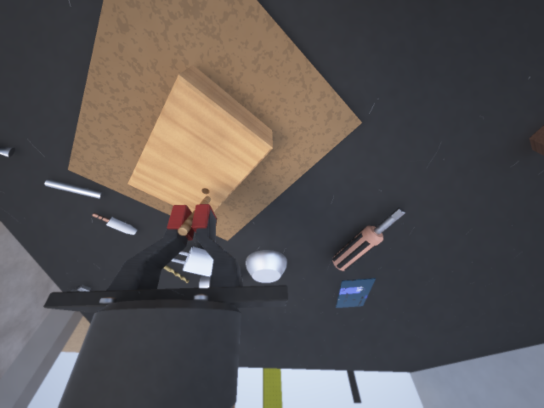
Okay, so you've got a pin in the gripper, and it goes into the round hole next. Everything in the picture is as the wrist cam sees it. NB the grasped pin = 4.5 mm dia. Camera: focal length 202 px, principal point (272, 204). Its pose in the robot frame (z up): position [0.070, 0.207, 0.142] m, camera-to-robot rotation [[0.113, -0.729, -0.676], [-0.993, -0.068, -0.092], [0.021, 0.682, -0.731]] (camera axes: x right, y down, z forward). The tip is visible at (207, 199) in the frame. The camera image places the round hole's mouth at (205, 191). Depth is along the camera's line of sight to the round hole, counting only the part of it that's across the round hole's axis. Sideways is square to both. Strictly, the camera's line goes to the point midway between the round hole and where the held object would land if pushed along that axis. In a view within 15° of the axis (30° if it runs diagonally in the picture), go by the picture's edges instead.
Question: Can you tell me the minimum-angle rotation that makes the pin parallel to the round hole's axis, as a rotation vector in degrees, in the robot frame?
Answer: [4, -19, 0]

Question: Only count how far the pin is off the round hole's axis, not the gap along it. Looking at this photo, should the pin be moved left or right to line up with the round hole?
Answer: It should be moved left.

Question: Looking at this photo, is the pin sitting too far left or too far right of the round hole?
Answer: It's sitting too far right.

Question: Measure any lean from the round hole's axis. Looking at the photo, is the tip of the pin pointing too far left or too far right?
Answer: It's pointing too far right.

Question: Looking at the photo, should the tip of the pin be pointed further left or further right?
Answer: It should be pointed further left.

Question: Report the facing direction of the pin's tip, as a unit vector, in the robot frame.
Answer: [-0.32, -0.06, -0.95]

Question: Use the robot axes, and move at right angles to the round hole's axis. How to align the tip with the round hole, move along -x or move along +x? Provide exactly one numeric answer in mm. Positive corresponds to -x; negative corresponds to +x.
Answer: -2.2

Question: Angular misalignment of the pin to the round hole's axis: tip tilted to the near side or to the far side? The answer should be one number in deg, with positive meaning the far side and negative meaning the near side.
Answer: 16.7

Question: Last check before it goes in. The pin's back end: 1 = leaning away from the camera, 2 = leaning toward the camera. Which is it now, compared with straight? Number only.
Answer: 2

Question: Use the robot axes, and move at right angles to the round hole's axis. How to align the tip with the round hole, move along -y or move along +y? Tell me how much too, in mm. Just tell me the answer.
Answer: +y, 2.3 mm

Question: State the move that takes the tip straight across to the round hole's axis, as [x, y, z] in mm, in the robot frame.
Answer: [2.2, 2.3, 0.0]
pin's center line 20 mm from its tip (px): (197, 212)
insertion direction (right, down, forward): [-0.02, -0.68, 0.73]
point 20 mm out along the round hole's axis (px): (198, 211)
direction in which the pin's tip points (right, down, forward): [0.01, -0.41, 0.91]
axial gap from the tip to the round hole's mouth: 5.6 mm
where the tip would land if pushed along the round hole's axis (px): (209, 193)
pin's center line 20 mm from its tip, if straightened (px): (200, 221)
